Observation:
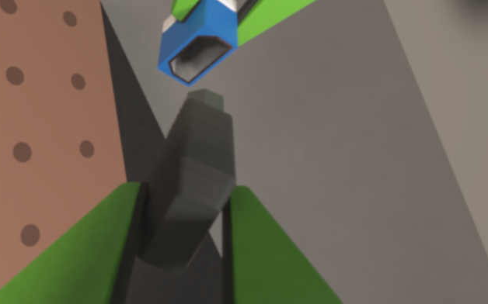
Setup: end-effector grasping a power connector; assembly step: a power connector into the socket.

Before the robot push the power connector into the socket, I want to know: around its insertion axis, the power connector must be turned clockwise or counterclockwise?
Clockwise

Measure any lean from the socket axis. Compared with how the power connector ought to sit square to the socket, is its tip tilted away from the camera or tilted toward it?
Away from the camera

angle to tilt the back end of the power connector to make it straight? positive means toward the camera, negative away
-24°

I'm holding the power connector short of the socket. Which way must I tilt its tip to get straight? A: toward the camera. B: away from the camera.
A
